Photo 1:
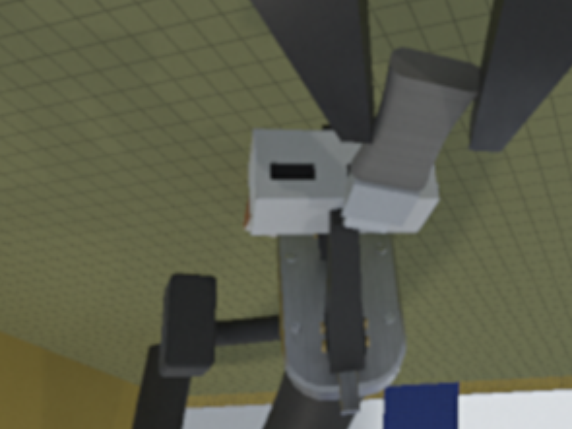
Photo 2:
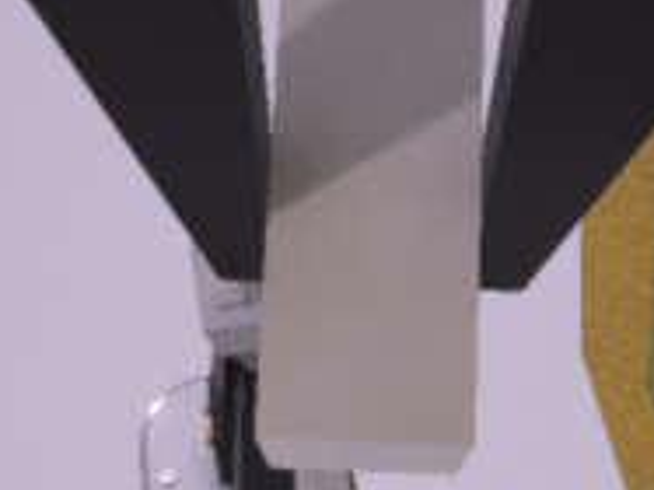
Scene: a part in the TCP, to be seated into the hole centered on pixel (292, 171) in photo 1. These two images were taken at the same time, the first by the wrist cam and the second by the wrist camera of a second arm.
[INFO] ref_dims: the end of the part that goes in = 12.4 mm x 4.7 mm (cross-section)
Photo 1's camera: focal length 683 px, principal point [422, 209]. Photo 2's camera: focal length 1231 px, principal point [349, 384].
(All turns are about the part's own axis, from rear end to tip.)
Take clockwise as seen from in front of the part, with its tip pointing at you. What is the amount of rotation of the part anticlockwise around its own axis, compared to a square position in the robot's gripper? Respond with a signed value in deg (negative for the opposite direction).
0

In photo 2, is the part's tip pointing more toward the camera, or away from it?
toward
